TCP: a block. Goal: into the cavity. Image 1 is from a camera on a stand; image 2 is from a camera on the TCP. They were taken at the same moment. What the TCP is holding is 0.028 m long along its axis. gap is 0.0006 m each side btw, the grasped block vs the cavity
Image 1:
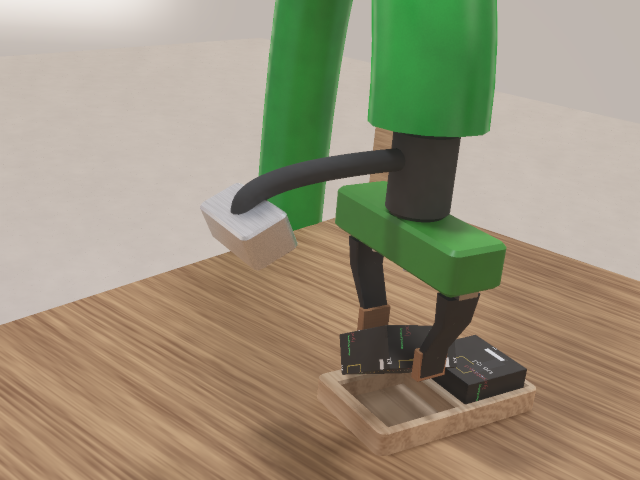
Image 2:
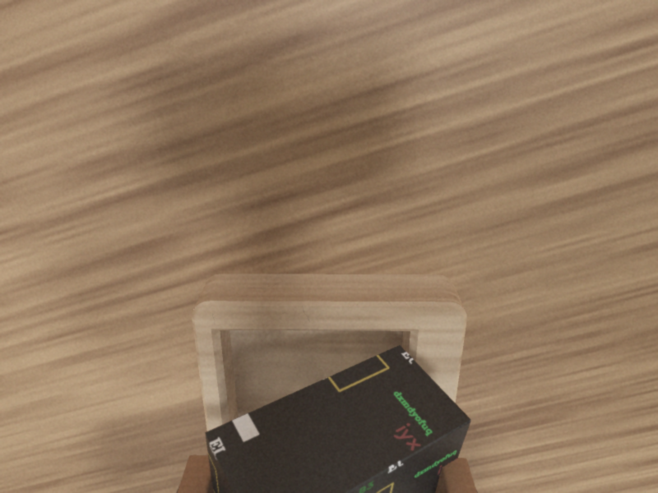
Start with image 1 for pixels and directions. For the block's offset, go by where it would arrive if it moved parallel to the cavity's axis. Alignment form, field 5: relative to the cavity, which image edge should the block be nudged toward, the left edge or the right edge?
Right edge
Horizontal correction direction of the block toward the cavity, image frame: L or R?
R
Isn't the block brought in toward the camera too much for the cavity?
Yes
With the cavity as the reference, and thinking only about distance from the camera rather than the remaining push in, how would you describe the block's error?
Closer to the camera than the target
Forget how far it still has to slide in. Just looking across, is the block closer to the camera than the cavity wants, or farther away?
closer
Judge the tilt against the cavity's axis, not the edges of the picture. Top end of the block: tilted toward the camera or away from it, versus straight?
Away
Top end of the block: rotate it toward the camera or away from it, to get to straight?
Toward
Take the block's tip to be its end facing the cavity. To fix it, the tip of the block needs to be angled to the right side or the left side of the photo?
It needs to be angled to the left side.
